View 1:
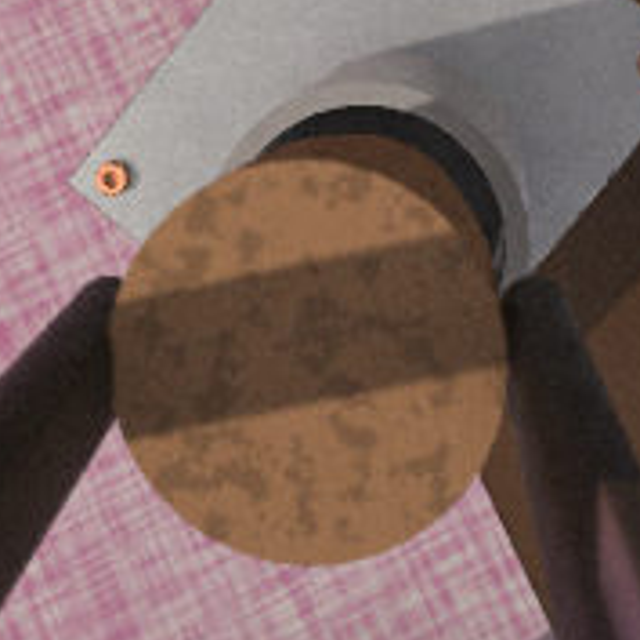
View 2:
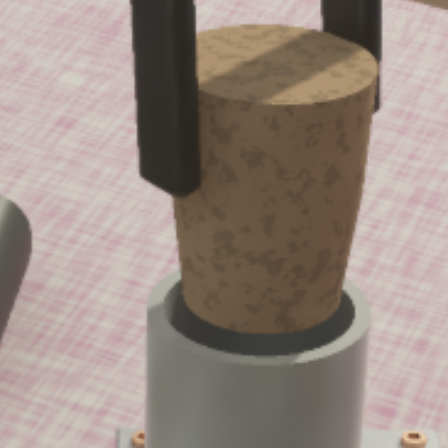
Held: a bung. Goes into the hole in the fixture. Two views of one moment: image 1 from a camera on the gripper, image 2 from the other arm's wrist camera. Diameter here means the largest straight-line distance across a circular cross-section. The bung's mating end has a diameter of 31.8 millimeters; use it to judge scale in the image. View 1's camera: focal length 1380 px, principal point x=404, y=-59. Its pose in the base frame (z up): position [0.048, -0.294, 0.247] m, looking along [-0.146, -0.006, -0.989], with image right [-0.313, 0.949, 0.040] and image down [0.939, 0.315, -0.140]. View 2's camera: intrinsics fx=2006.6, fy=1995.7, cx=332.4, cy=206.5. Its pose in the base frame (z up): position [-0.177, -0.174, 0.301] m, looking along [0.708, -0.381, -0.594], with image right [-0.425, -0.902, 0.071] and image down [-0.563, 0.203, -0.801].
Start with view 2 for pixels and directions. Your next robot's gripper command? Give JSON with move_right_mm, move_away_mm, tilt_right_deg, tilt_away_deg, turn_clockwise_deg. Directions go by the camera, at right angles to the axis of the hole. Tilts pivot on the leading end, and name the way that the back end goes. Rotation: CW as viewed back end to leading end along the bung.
{"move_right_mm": -0.3, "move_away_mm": -0.3, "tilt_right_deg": 0, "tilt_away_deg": 0, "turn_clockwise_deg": 0}
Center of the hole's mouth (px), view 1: x=365, y=246
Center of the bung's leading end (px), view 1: x=359, y=250
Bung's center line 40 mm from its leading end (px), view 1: x=309, y=353
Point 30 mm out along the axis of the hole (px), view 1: x=333, y=315
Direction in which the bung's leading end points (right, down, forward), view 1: [0.07, 0.00, 1.00]
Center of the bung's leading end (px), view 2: x=261, y=294
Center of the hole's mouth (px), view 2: x=259, y=307
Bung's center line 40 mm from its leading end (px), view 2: x=272, y=77
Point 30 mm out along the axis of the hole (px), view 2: x=266, y=147
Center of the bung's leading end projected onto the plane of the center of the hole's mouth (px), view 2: x=261, y=306
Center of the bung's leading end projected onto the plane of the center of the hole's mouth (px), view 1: x=362, y=246
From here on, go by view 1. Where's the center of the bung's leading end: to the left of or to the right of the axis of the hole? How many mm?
Left, 0.4 mm
